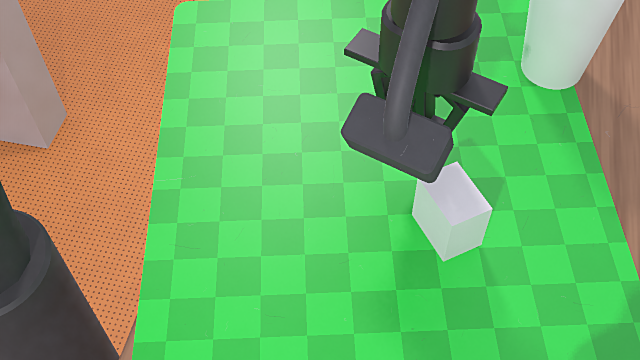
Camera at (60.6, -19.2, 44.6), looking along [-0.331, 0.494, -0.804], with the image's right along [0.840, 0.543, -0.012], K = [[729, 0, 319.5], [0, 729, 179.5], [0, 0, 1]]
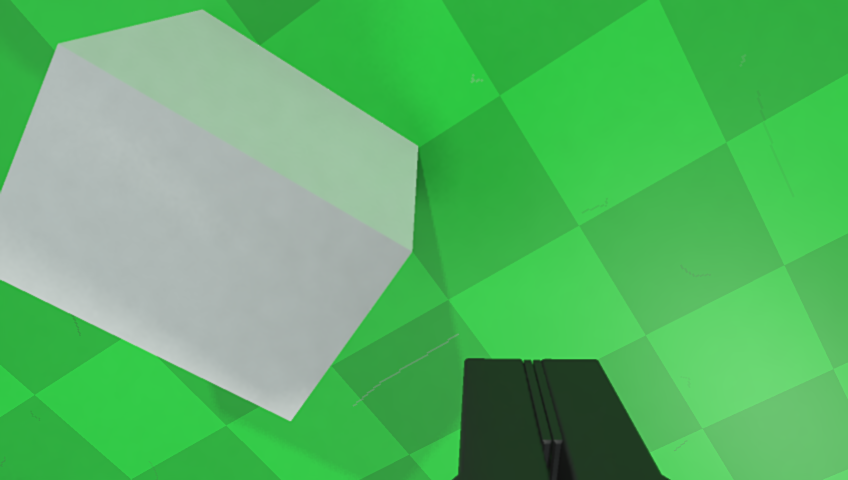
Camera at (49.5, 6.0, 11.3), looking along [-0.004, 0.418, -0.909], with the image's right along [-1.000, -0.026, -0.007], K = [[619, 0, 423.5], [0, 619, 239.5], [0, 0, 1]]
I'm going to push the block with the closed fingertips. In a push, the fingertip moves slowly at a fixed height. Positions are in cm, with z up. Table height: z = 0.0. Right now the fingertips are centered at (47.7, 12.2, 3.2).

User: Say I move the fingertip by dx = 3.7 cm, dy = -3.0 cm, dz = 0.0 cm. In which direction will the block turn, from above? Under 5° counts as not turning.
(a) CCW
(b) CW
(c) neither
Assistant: a

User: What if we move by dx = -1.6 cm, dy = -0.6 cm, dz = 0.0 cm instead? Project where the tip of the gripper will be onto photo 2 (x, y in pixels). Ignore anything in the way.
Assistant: (633, 358)

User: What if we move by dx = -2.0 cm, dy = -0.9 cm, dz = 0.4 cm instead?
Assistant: (672, 358)

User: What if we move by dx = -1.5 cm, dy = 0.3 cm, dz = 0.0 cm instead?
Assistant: (617, 402)
